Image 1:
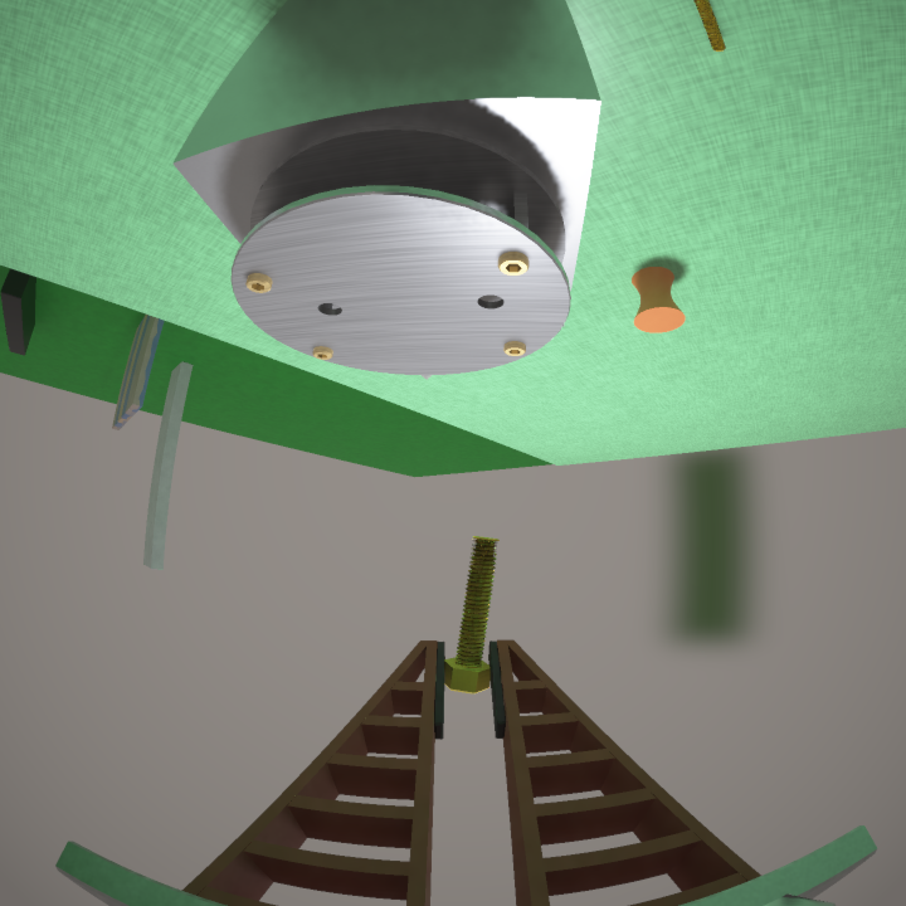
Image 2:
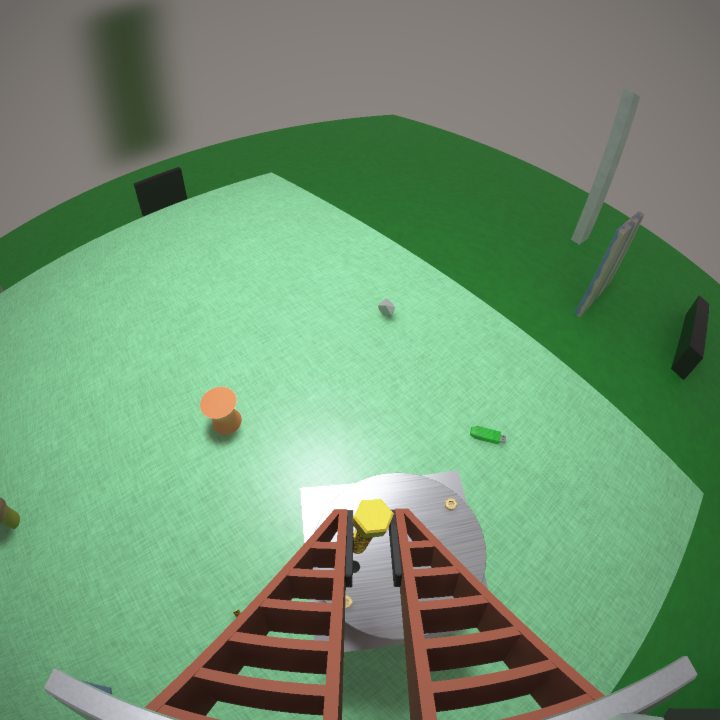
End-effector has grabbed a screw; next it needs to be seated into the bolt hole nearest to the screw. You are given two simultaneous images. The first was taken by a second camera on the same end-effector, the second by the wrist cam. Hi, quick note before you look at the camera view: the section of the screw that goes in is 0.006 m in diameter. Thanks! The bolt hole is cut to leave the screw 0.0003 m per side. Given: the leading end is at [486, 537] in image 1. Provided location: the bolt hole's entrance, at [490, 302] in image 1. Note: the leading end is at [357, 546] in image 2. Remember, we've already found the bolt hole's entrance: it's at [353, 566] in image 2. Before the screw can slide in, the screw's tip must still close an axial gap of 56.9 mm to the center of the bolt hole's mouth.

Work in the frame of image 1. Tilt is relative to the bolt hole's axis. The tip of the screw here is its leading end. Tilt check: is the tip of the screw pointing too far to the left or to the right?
right
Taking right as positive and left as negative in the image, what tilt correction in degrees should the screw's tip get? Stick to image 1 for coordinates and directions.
-5°
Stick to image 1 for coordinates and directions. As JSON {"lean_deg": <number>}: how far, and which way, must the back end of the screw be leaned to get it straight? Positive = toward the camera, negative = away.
{"lean_deg": 3}
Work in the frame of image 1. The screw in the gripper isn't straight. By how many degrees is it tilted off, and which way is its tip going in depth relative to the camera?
3°, tip toward the camera
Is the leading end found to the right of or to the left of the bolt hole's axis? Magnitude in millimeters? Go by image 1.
0.6 mm right
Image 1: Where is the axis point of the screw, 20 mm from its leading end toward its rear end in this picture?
[473, 627]
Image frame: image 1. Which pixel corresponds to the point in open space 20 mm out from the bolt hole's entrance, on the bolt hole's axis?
[489, 375]
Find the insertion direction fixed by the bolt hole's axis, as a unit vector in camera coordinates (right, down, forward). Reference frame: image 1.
[0.05, -0.98, 0.21]
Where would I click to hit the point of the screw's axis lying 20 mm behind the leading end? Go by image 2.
[366, 530]
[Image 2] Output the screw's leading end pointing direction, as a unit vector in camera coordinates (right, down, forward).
[-0.13, 0.69, 0.71]
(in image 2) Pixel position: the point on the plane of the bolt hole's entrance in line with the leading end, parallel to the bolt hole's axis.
[352, 566]
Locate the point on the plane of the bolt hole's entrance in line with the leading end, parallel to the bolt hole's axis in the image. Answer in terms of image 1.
[493, 302]
